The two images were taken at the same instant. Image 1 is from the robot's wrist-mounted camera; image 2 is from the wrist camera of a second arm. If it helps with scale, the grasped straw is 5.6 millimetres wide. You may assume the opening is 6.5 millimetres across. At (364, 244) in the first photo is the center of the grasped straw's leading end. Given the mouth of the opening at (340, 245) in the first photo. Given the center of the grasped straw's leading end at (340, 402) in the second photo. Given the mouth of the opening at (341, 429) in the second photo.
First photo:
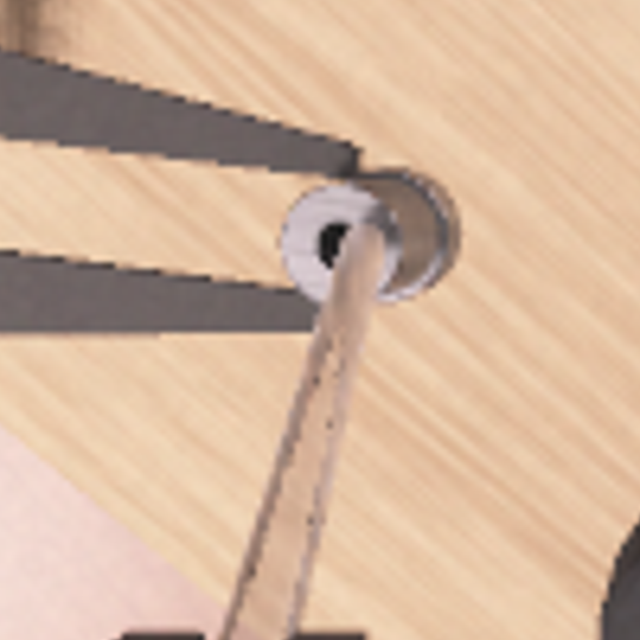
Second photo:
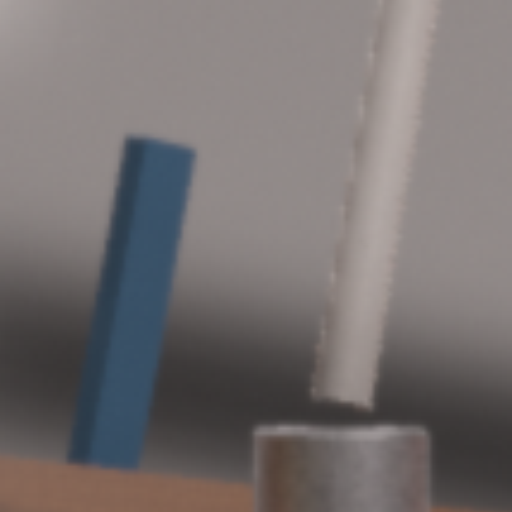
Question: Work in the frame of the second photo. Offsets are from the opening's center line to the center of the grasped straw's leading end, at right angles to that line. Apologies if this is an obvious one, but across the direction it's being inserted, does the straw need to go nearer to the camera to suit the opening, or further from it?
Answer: nearer

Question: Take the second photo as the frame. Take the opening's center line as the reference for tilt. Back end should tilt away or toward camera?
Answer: toward

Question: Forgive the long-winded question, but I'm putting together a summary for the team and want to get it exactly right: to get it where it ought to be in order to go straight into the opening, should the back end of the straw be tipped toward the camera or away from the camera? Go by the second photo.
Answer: Toward

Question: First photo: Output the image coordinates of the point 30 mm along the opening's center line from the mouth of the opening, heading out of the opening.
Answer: (291, 257)

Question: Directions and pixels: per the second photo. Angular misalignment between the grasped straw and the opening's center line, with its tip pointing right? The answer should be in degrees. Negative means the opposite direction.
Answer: -10

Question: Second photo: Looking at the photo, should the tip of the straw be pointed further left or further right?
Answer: It should be pointed further right.

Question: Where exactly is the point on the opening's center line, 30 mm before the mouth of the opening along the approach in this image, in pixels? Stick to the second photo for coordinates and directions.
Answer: (339, 102)

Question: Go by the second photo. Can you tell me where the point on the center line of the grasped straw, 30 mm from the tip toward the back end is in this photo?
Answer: (392, 95)

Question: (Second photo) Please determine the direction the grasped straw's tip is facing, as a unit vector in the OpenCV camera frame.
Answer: [-0.16, 0.99, -0.05]

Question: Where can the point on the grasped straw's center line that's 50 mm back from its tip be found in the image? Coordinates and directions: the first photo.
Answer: (338, 341)

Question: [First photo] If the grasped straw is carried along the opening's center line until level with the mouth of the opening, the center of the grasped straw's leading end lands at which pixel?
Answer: (367, 243)

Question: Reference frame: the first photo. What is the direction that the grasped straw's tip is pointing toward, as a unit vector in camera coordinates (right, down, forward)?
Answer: [-0.08, -0.34, 0.94]

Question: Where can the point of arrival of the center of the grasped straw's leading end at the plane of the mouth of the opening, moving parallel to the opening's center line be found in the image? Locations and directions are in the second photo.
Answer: (340, 427)

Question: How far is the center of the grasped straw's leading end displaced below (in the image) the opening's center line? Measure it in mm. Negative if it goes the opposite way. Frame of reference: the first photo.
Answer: -0.3
